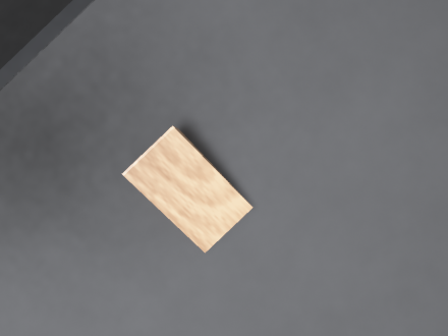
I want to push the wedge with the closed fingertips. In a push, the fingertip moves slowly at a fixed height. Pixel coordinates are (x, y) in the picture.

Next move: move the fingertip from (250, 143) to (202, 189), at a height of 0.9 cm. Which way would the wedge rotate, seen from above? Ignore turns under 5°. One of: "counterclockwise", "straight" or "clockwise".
clockwise
